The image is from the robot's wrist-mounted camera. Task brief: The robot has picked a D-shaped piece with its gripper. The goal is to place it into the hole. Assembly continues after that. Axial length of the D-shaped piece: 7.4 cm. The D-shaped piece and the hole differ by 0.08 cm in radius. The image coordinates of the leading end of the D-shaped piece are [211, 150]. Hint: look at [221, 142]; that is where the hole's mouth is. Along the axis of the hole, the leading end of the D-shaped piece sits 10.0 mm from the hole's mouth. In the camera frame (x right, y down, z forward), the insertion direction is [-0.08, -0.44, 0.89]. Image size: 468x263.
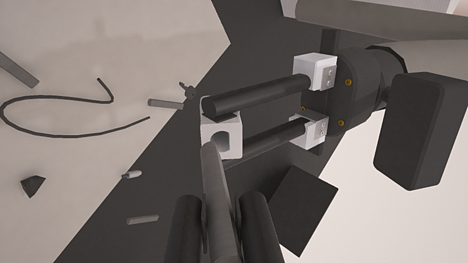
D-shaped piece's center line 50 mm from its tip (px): [222, 214]
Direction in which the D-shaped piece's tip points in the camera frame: [-0.16, -0.44, 0.89]
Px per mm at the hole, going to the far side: 1.5
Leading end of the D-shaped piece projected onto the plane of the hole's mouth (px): [211, 142]
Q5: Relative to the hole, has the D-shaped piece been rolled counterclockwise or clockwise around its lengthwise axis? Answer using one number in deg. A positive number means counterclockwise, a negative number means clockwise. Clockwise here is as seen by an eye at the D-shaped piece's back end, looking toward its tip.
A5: 16
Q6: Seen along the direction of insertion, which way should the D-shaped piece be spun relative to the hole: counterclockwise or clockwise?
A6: It should be spun clockwise.
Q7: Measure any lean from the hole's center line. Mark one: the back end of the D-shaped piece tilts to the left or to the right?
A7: right
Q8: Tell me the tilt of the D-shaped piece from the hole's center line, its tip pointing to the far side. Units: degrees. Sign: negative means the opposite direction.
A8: 0
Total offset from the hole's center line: 6.1 mm
